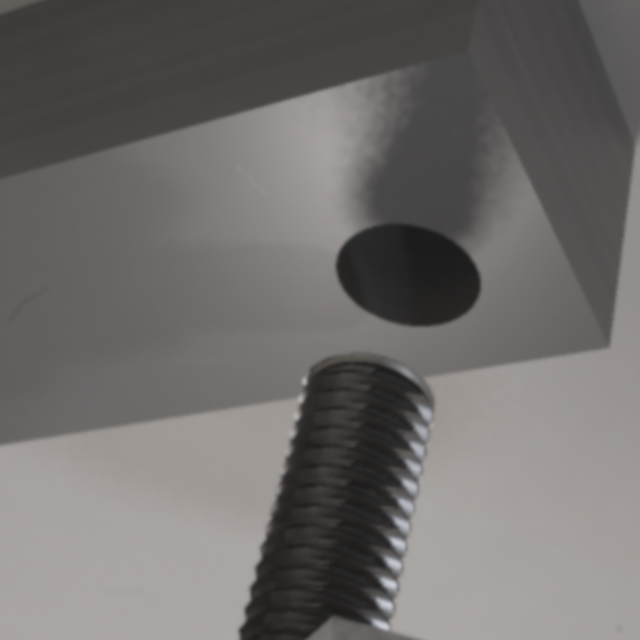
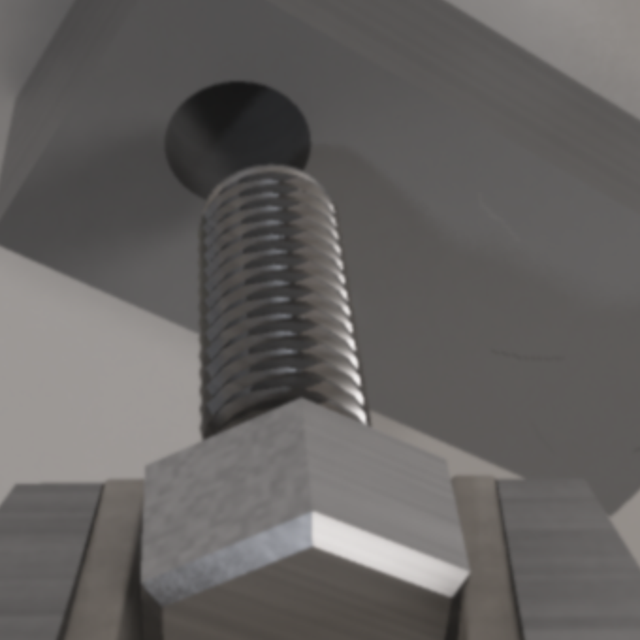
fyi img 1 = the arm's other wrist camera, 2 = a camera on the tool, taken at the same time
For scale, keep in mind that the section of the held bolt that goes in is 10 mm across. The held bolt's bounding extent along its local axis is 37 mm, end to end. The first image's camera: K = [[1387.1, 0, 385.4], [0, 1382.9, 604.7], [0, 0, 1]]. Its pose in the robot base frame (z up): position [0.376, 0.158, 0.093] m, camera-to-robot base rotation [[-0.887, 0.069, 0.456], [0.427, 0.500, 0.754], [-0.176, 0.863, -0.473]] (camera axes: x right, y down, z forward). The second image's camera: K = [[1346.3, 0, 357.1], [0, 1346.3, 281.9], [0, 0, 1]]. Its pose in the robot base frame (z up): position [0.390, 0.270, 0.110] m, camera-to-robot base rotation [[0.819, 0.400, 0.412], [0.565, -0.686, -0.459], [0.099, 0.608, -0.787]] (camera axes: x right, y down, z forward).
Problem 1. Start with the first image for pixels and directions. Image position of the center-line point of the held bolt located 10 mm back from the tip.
[344, 506]
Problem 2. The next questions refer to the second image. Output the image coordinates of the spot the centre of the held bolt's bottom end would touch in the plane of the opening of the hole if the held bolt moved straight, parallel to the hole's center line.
[262, 145]
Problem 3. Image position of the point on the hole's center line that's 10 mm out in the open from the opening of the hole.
[242, 221]
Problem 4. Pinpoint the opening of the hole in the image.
[238, 145]
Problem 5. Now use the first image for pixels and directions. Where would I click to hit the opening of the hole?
[408, 277]
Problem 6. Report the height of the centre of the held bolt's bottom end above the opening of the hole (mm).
10
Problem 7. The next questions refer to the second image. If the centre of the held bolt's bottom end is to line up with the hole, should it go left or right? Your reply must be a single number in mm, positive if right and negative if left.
-2
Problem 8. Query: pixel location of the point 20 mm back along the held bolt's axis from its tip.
[285, 416]
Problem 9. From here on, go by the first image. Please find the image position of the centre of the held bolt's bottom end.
[370, 392]
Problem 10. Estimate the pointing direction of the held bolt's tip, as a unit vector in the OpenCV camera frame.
[0.18, -0.86, 0.47]
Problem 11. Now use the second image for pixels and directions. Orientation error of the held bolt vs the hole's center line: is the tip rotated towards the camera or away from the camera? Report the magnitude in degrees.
0°
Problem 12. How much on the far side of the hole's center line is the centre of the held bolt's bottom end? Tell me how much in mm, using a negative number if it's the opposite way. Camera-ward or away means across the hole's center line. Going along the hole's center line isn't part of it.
0
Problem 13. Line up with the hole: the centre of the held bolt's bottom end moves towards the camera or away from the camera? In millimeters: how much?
0 mm
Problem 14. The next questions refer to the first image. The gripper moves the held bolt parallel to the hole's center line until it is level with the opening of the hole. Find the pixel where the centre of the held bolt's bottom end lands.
[394, 289]
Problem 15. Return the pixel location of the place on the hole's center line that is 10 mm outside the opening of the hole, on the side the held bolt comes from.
[384, 382]
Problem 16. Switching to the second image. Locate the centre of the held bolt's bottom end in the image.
[269, 220]
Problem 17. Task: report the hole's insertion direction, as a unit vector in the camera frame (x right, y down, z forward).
[-0.10, -0.61, 0.79]
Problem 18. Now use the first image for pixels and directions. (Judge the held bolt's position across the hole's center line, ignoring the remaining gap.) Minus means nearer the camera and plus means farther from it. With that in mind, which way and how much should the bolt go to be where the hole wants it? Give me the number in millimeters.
-2 mm
